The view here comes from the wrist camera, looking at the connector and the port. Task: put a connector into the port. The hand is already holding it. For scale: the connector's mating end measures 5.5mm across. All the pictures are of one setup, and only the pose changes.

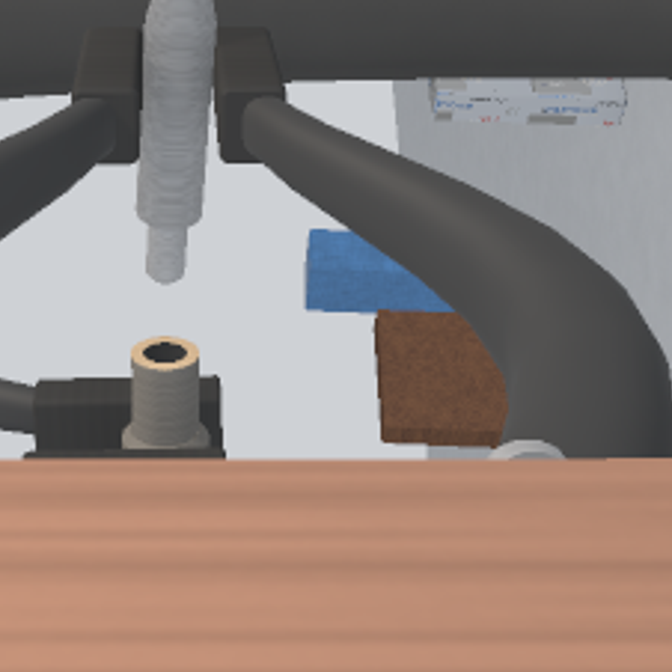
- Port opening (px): (165, 352)
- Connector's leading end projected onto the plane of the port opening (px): (165, 349)

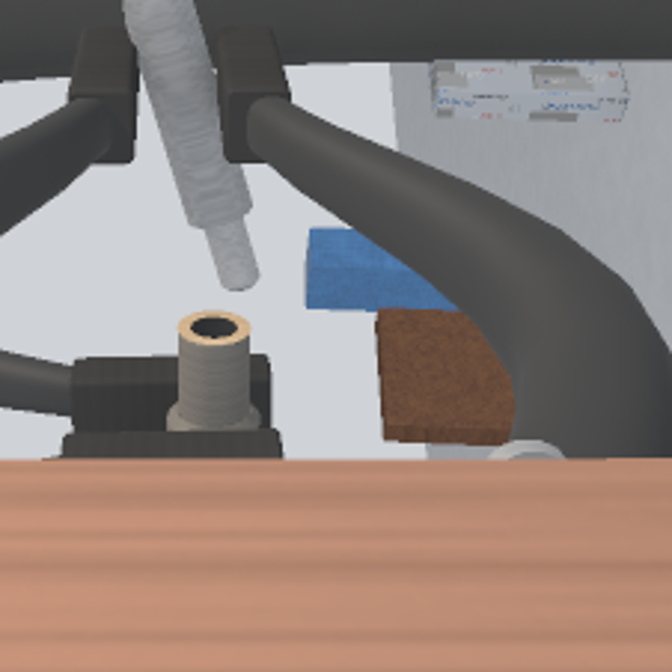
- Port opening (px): (214, 327)
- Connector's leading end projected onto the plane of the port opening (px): (241, 308)

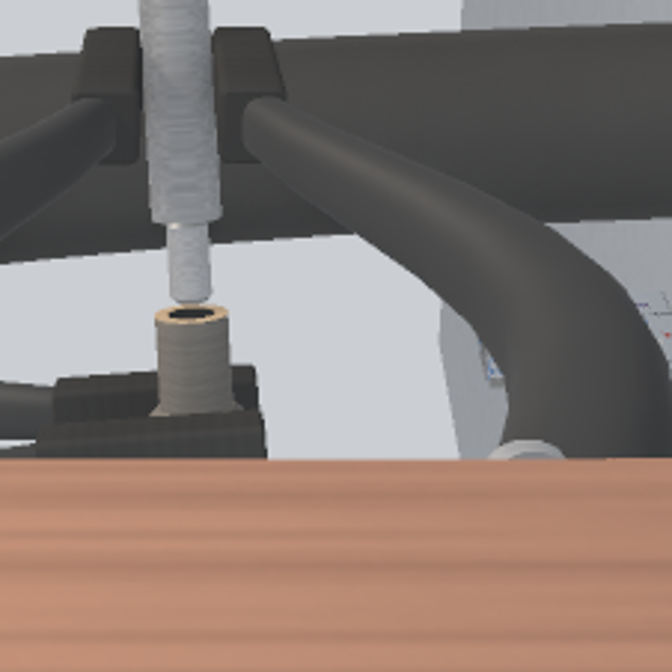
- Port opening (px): (191, 313)
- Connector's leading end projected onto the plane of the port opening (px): (192, 313)

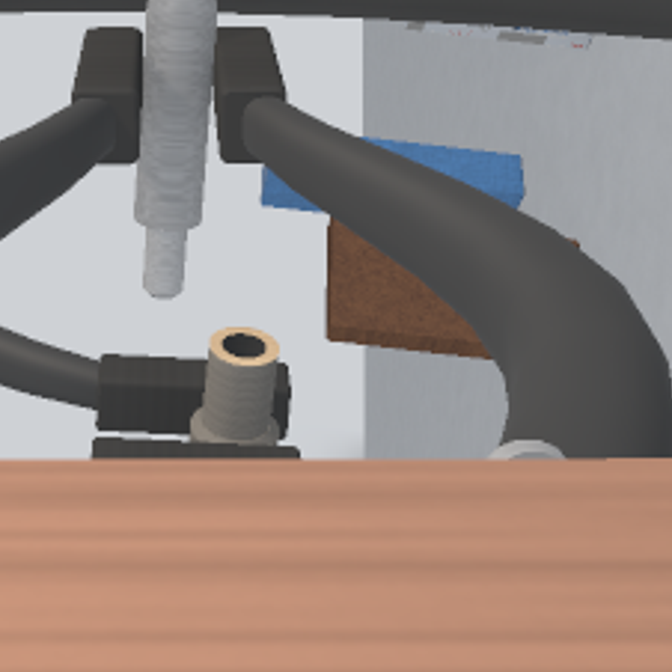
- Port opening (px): (244, 345)
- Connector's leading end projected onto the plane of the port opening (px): (158, 339)

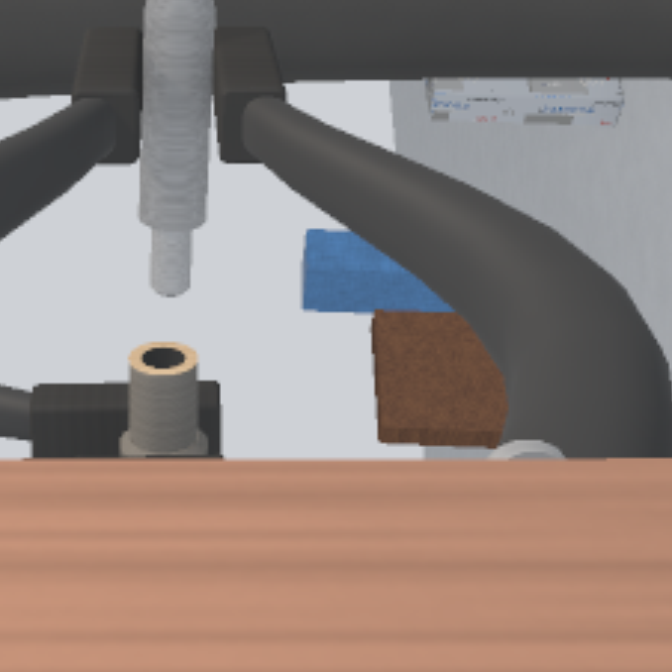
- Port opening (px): (163, 358)
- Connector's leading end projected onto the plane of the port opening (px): (170, 362)

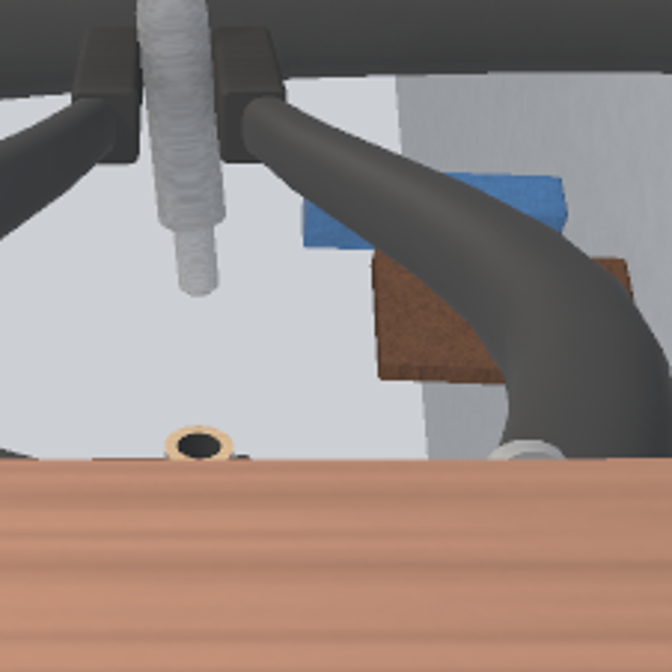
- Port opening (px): (199, 445)
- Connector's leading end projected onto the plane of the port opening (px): (199, 439)

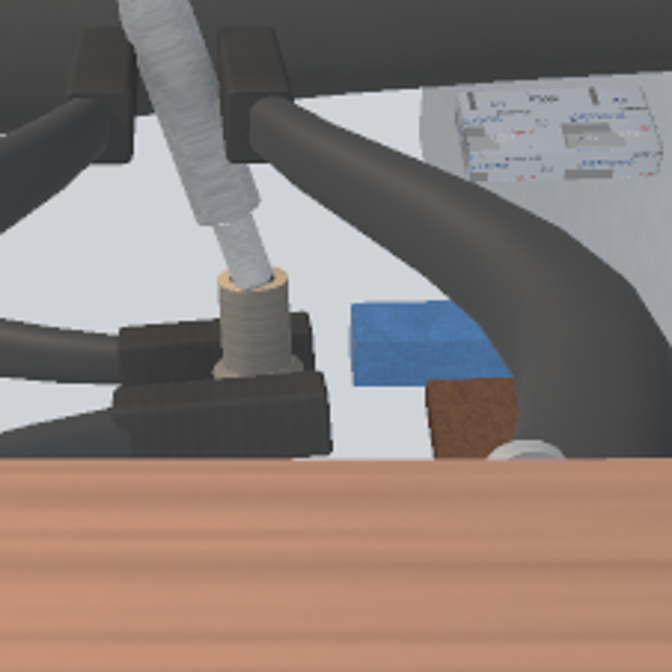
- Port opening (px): (252, 278)
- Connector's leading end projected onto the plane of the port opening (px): (255, 288)

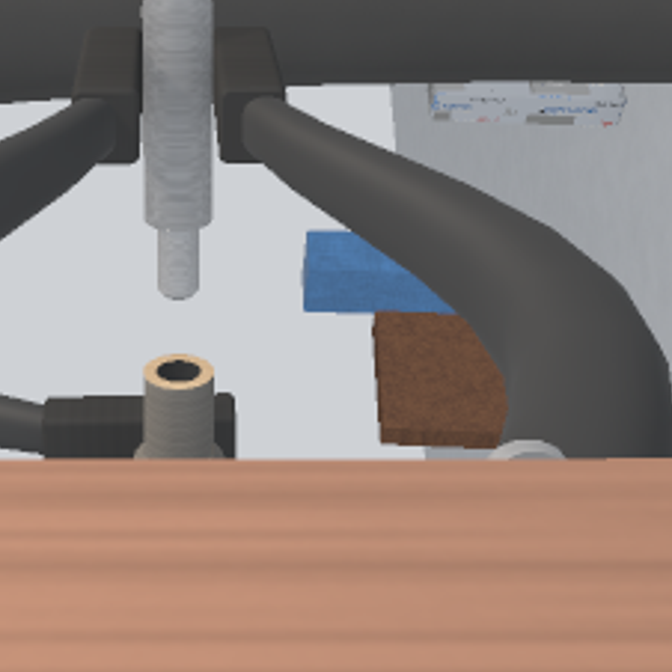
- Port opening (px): (178, 371)
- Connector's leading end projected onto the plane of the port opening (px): (178, 371)
